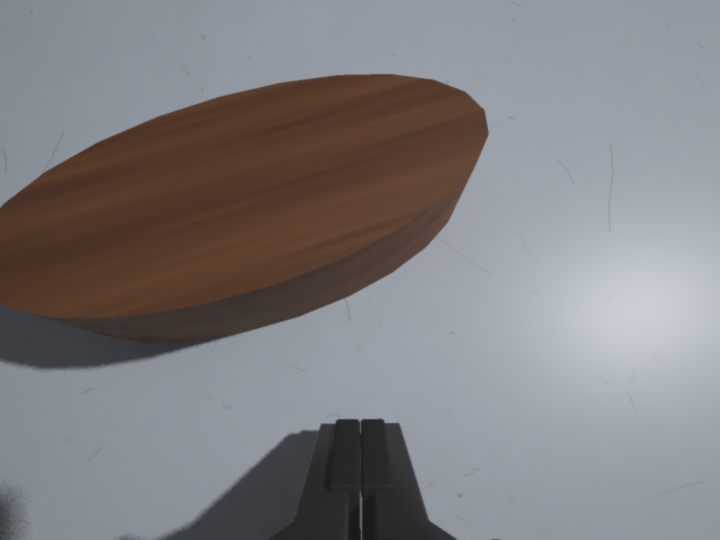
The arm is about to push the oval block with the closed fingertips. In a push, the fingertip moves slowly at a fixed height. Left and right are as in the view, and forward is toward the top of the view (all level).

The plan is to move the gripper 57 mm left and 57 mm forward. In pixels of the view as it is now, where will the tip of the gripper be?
(188, 258)

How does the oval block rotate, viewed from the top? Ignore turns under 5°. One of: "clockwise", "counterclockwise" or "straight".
clockwise
